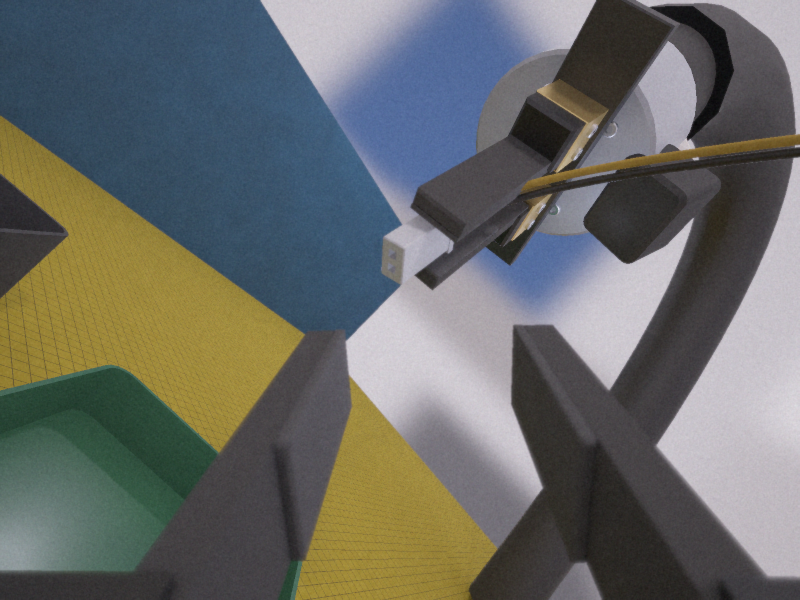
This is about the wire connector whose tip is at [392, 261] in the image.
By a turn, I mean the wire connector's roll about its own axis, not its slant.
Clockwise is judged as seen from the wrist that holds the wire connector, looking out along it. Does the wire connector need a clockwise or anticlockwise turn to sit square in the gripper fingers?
anticlockwise
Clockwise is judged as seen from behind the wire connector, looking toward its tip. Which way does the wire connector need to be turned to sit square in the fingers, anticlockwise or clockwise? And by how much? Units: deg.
anticlockwise, 14 degrees
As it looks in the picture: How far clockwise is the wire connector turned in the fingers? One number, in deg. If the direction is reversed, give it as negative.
-14
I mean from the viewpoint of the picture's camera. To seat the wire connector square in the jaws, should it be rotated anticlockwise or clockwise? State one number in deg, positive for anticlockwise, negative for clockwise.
-14
